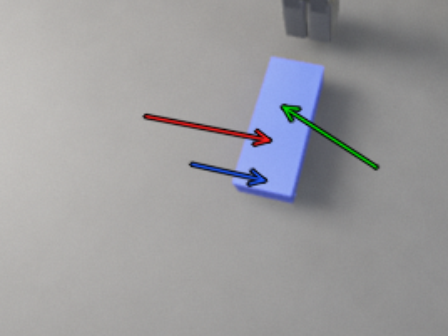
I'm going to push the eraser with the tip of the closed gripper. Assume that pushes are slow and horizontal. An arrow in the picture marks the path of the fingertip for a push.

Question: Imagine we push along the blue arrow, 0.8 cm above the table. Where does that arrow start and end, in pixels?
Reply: From (191, 164) to (263, 180)

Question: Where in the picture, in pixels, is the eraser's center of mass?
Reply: (282, 127)

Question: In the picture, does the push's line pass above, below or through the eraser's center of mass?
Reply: Below it

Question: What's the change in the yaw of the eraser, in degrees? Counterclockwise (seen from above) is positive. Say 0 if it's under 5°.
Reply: 33
